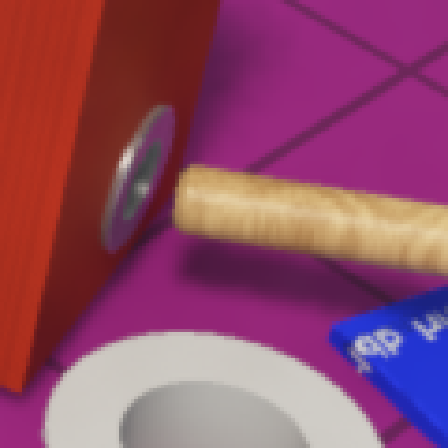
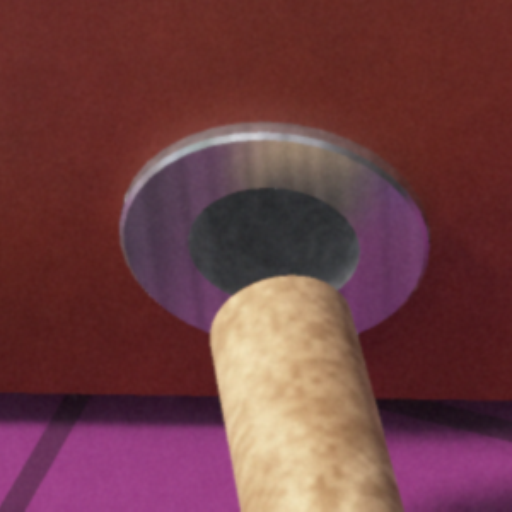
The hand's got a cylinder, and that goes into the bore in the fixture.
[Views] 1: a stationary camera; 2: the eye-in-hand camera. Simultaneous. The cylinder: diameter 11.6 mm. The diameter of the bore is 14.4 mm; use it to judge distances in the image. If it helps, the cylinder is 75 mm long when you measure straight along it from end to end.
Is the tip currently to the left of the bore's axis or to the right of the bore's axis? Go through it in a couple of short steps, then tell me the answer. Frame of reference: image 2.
Tip at (278, 317), bore at (274, 248)
Gap along the axis ≈ 6.4 mm
Pushed straight in, it lands at (285, 259)
Its miss has a component of 12.6 px right
Scale that way ≈ 11.91 px/mm
Offset = 12.6 / 11.91 = 1.1 mm
Answer: right

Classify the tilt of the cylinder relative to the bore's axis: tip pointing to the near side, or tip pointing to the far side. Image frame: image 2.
far side

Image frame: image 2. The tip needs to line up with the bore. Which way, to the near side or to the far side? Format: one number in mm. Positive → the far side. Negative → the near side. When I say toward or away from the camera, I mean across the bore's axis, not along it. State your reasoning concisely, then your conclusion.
Image 2: tip at (278, 317), bore at (274, 248)
Image 1: tip at (177, 197), bore at (142, 180)
Let g be the gap along the axis, d the offset away from image 2's camera, and s the offset to the right in image 2
s ≈ 1.1 mm
In image 2 it looks 5.5 mm out along the axis: 0.73 g + 0.68 d = 5.5
In image 1 it looks 0.5 mm across the axis (down is positive): 0.87 d - 0.5 s = 0.5
Solving: g = 6.4 mm, d = 1.2 mm
Answer: -1.2

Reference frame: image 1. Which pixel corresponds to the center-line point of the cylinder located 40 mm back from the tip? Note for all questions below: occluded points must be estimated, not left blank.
(420, 237)

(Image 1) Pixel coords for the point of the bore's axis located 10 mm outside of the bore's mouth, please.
(197, 201)

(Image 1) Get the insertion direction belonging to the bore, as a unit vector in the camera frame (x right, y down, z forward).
[-0.86, -0.38, 0.34]

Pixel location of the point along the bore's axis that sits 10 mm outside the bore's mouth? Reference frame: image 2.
(262, 340)

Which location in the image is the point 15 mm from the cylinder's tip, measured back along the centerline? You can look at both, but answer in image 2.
(309, 452)

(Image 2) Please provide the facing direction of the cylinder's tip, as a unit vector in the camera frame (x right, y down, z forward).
[-0.23, -0.57, 0.79]

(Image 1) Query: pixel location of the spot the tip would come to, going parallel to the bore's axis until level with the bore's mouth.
(142, 183)
